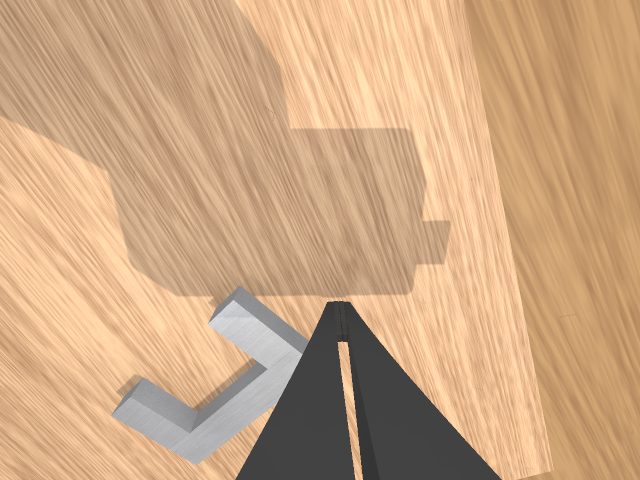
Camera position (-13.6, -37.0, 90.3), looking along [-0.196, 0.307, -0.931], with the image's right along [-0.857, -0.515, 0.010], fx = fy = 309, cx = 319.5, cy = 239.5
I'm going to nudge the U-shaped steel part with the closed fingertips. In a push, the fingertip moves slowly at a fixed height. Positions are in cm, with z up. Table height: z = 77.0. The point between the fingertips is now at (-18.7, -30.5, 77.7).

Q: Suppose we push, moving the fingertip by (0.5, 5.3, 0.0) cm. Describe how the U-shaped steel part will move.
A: It slides, and turns clockwise by about 5° (seen from above).
